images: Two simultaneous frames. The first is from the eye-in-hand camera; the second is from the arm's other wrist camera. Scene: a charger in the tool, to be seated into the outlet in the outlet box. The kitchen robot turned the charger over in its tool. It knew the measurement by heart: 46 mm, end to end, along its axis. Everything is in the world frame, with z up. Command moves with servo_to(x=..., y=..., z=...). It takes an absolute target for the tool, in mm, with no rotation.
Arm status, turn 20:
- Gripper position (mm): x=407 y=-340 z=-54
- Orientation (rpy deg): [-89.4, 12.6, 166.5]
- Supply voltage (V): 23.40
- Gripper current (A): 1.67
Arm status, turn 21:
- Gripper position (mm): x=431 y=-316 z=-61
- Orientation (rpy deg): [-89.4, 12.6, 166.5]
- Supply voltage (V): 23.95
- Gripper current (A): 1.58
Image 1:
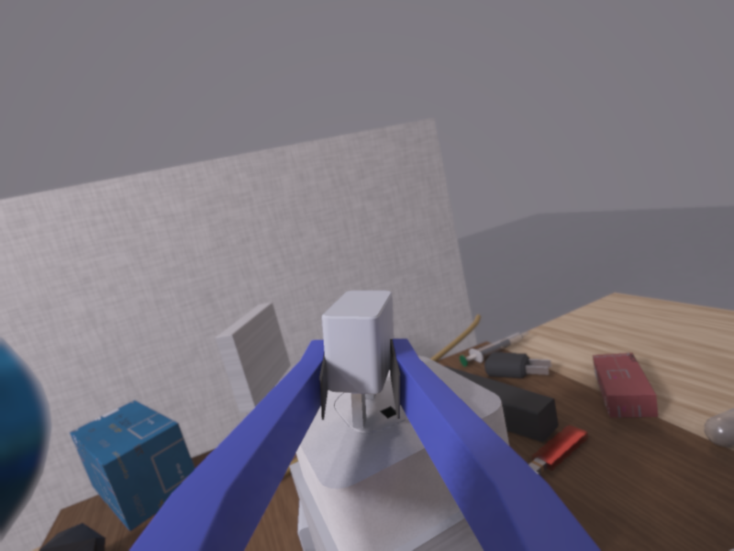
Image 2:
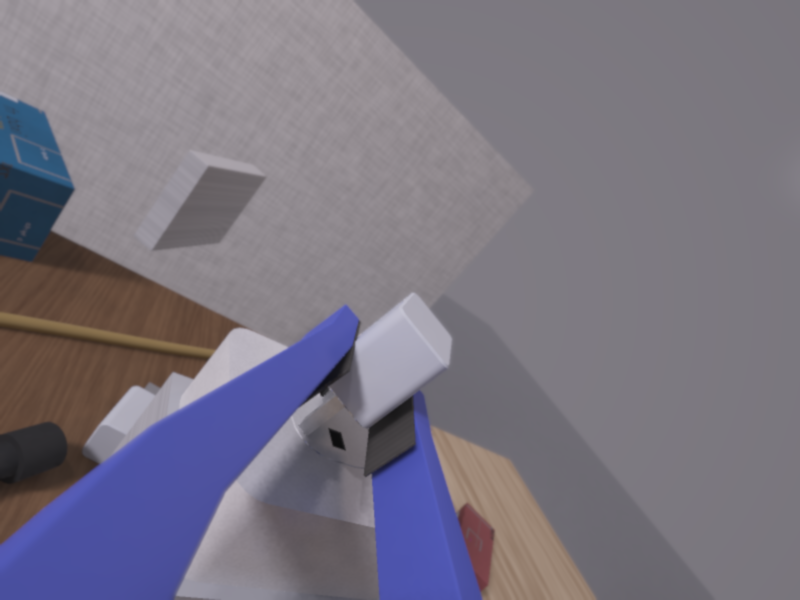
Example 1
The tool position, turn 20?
x=407 y=-340 z=-54

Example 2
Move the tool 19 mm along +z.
servo_to(x=431, y=-316, z=-42)

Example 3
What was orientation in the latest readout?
[-89.4, 12.6, 166.5]
